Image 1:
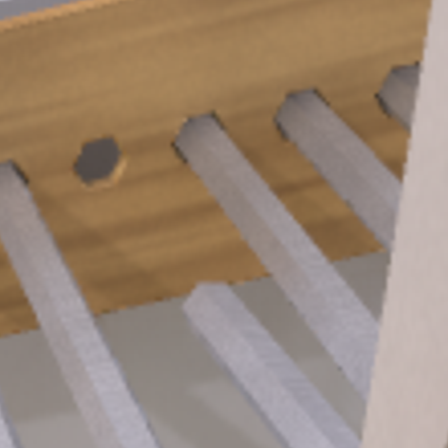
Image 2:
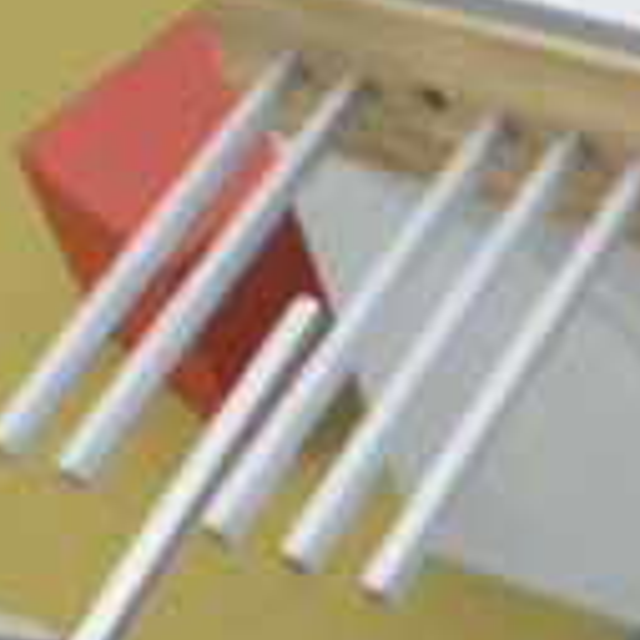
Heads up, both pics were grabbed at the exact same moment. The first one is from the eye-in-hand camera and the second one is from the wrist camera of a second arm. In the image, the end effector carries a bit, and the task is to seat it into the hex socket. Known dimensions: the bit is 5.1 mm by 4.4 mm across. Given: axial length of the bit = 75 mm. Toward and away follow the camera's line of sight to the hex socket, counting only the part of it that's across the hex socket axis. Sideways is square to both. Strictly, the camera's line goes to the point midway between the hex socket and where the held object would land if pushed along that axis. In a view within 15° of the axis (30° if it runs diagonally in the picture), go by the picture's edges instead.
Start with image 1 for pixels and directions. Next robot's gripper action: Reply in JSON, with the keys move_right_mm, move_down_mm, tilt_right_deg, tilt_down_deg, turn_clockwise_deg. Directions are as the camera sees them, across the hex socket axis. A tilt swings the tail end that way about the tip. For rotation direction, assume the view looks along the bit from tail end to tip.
{"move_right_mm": -3.1, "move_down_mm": -1.6, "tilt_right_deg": -2, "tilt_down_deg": 2, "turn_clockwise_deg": -12}
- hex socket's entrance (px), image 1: [100, 163]
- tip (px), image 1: [206, 304]
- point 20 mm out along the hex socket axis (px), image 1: [142, 232]
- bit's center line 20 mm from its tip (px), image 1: [275, 389]
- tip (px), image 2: [312, 309]
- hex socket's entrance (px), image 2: [429, 103]
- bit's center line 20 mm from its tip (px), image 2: [231, 431]
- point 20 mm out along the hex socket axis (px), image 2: [350, 210]
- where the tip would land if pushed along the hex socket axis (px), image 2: [450, 119]
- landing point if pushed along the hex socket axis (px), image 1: [124, 177]
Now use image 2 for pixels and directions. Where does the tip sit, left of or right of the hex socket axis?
right
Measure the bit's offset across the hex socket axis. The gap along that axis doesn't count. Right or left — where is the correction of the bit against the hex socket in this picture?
Left
